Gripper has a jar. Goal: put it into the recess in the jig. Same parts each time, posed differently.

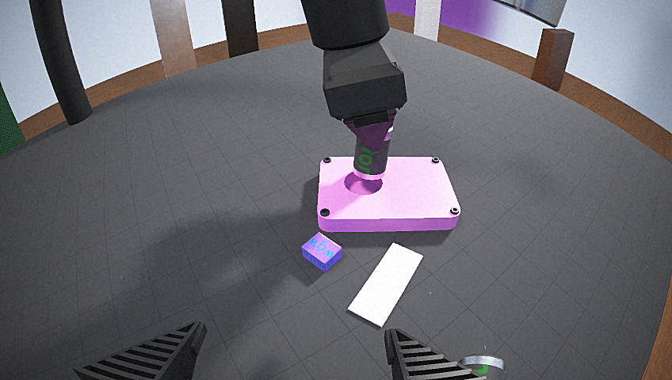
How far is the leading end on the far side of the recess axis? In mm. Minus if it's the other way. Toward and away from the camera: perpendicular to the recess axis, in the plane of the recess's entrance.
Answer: +8.6
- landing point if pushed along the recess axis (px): [368, 175]
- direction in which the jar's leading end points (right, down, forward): [-0.08, 0.82, 0.56]

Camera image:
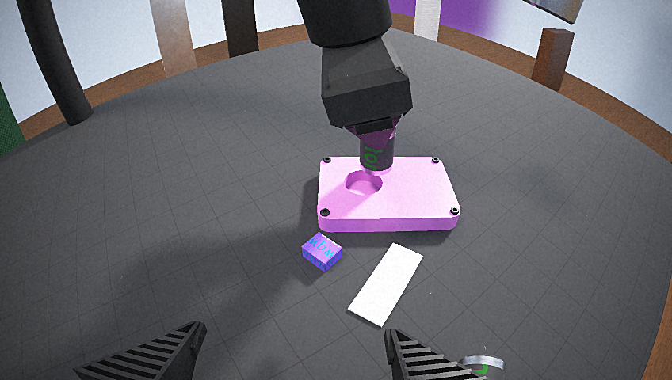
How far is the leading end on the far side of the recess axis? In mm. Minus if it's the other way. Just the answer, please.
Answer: +9.0
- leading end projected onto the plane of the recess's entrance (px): [375, 175]
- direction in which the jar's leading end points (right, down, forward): [0.04, 0.69, 0.72]

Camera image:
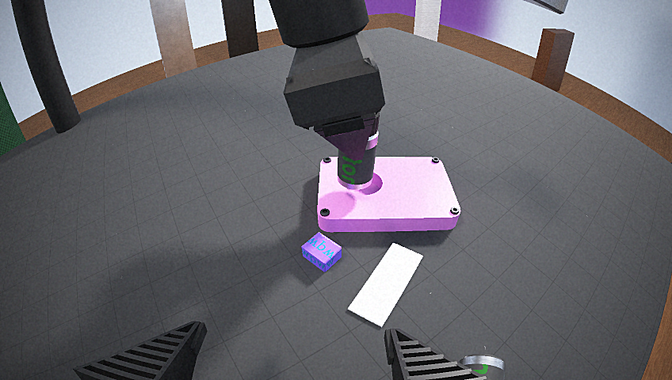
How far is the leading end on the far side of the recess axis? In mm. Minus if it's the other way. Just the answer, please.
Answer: -10.9
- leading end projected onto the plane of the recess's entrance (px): [354, 191]
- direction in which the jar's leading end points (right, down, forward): [-0.03, 0.76, 0.65]

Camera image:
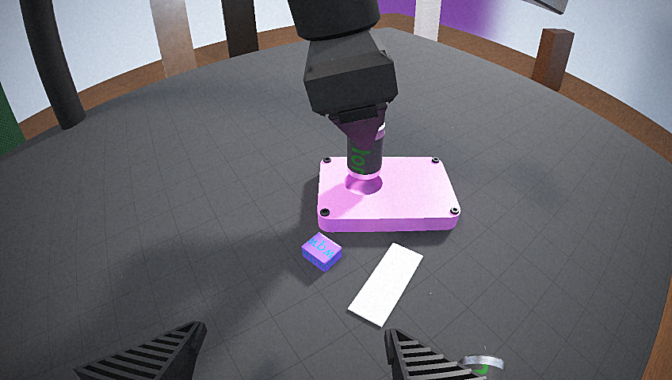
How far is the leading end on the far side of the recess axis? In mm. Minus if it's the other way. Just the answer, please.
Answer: 0.0
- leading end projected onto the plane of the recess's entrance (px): [363, 182]
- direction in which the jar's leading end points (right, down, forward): [0.01, 0.75, 0.66]

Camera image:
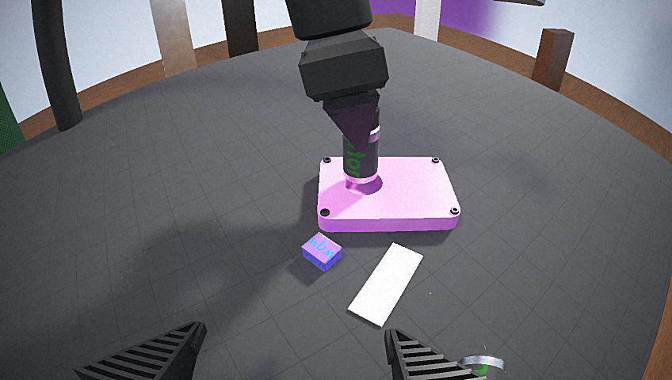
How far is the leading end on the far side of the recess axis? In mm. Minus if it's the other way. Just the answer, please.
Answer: -1.2
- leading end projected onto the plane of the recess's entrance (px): [359, 182]
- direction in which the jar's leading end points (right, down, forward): [0.03, 0.79, 0.62]

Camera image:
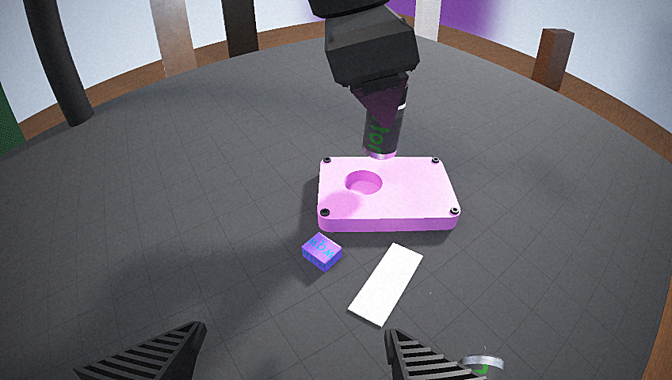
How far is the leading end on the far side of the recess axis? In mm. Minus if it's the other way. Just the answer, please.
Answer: +6.7
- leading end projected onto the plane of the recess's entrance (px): [376, 177]
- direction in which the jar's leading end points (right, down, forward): [-0.06, 0.75, 0.66]

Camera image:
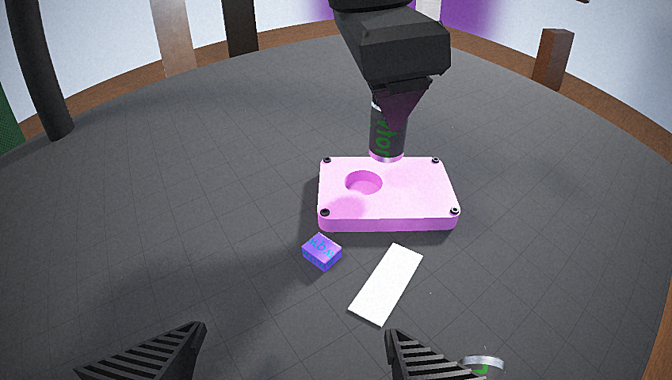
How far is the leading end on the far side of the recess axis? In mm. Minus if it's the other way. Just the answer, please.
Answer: +2.8
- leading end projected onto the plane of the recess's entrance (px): [383, 181]
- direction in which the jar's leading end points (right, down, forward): [0.01, 0.74, 0.68]

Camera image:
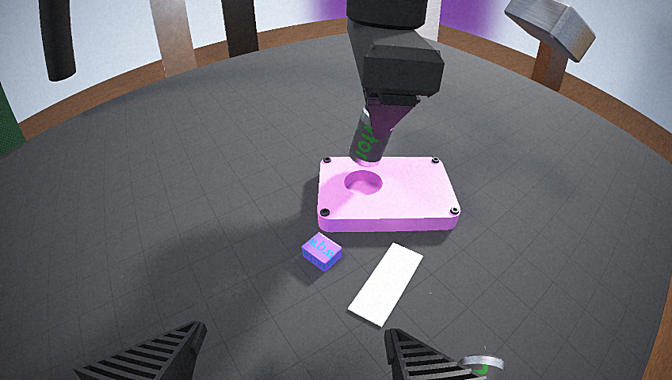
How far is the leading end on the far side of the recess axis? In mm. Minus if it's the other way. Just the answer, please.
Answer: +14.1
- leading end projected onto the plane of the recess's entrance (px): [362, 170]
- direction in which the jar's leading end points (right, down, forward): [-0.24, 0.72, 0.64]
